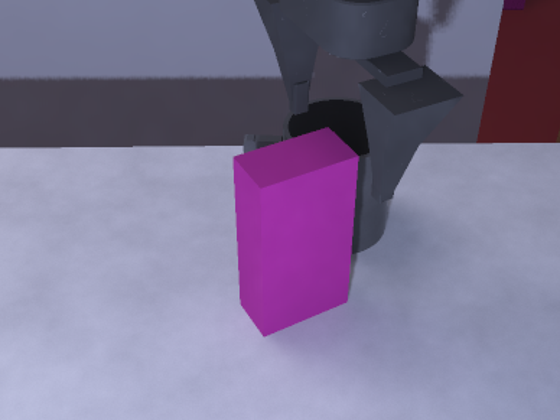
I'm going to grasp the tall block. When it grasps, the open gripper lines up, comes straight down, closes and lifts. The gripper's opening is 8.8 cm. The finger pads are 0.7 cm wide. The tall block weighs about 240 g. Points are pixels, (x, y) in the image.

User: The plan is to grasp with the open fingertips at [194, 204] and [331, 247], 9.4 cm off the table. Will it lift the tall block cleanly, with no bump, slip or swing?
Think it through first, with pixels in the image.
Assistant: Way in: clear.
The fingers overlap it by 2.8 cm from their tips.
They meet a corner or a slope.
That's too steep for friction to hold.
Answer: No
